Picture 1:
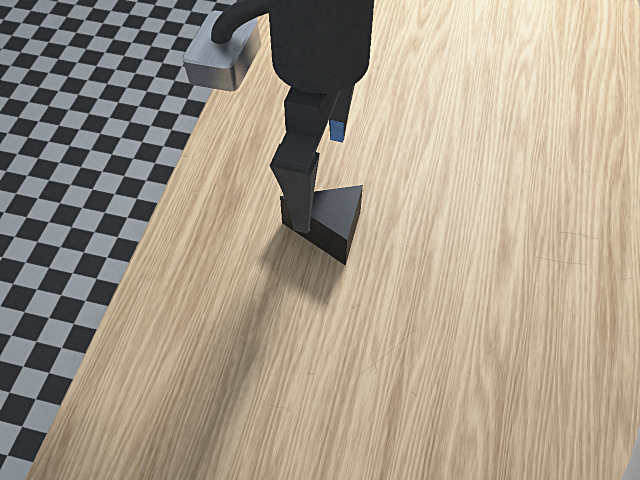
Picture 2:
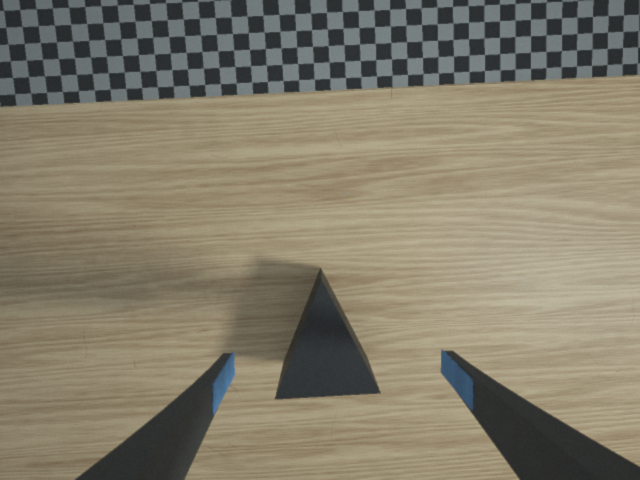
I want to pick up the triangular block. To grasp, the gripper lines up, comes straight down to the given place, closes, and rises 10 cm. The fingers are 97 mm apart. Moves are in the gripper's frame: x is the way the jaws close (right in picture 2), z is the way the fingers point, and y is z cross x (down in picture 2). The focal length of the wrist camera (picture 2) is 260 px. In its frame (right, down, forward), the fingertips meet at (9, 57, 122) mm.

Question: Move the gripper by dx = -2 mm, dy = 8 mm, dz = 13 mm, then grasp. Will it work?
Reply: No.

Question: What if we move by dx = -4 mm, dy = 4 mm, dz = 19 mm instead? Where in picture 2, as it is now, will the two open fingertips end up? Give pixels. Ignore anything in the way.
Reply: (239, 351) and (417, 349)

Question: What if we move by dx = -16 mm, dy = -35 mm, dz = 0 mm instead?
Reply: (197, 289) and (408, 288)
